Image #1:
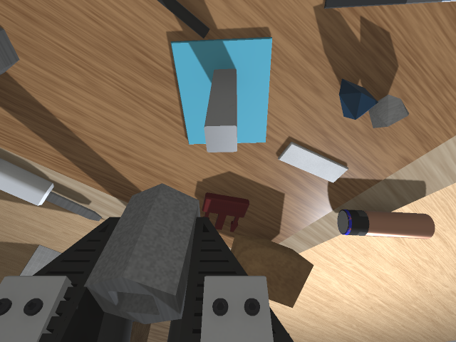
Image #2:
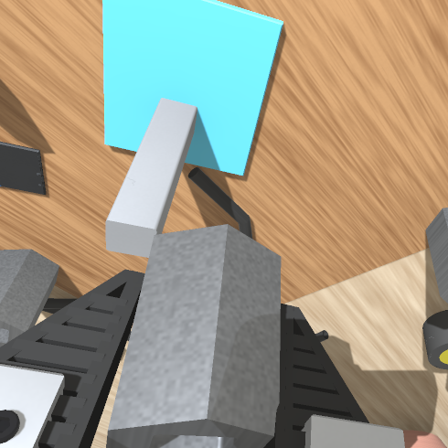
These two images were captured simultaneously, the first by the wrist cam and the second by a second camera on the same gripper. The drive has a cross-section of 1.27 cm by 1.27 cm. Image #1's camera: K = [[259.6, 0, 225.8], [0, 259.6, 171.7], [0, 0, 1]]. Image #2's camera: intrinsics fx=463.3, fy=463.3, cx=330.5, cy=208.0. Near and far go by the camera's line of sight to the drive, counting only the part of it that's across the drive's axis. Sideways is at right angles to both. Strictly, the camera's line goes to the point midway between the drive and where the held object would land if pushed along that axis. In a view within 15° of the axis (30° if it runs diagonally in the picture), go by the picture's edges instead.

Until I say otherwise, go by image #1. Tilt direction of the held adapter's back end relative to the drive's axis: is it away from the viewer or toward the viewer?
toward
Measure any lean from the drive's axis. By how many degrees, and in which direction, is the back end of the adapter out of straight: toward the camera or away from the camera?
2°, toward the camera
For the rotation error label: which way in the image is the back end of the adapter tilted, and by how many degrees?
Left, 4°
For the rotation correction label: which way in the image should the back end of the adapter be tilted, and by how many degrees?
Right, 4°
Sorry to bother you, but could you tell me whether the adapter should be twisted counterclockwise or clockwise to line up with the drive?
Counterclockwise
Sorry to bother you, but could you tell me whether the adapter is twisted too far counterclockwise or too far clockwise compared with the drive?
Clockwise
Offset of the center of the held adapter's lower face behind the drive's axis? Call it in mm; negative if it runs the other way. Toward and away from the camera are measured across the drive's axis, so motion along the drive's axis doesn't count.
26
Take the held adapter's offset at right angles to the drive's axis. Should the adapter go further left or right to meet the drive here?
right
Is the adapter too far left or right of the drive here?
left
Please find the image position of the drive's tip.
[221, 139]
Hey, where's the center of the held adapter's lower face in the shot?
[168, 210]
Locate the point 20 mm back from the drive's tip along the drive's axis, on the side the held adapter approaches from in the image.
[218, 173]
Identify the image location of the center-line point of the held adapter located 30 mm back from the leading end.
[142, 281]
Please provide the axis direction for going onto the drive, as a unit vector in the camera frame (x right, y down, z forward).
[0.03, -0.67, 0.74]
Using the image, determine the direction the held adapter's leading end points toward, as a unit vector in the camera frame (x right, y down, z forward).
[0.09, -0.63, 0.77]
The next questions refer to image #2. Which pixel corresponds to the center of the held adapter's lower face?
[213, 264]
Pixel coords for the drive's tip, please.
[130, 240]
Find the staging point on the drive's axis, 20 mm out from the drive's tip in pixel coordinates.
[106, 303]
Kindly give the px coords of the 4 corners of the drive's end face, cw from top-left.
[105, 219], [156, 229], [154, 258], [105, 250]
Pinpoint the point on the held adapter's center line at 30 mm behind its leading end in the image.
[196, 405]
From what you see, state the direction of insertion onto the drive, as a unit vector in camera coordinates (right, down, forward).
[-0.02, -0.71, 0.71]
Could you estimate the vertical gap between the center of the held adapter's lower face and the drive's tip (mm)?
19 mm
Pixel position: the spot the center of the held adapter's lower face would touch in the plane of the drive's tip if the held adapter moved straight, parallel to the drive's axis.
[225, 204]
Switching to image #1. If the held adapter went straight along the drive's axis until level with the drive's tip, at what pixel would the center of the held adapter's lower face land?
[176, 178]
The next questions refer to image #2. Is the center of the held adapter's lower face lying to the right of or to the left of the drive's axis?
right
